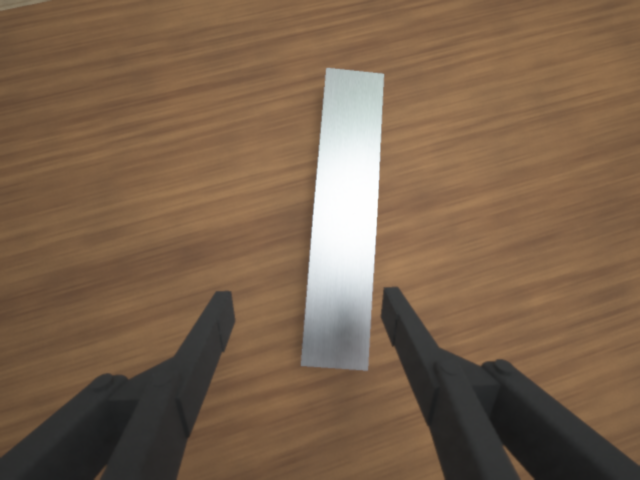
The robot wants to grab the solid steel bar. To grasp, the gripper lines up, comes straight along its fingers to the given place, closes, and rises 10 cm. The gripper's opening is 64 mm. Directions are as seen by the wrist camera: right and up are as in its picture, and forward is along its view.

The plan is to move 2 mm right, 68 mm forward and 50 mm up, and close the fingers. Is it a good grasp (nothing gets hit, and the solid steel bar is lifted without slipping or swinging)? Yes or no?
No

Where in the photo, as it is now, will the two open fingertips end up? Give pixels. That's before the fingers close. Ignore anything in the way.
(268, 207) and (362, 206)
